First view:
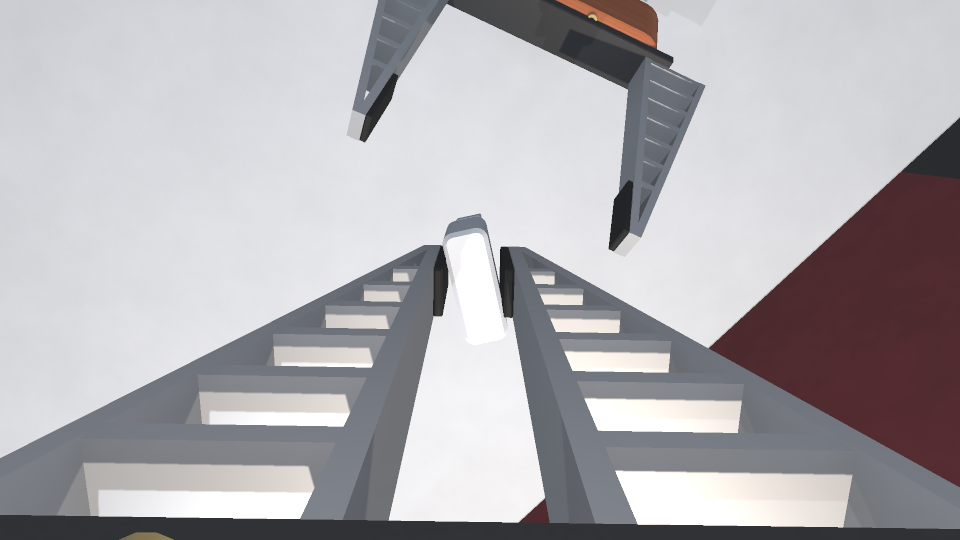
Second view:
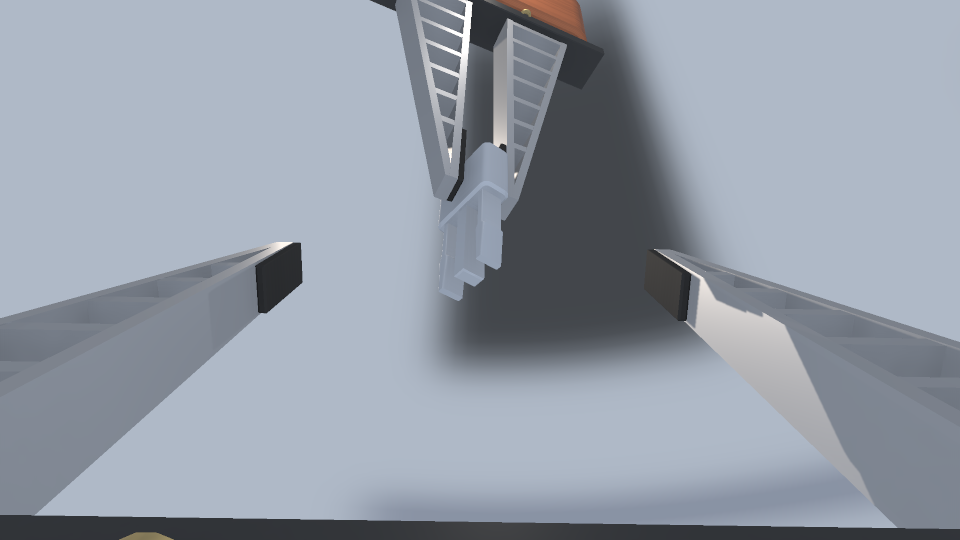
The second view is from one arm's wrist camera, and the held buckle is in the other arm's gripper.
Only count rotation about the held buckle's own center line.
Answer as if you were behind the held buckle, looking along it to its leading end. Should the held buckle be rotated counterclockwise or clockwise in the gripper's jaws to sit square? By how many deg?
Clockwise, 14°

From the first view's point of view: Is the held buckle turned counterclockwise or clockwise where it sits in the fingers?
Counterclockwise

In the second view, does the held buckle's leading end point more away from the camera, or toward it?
Toward
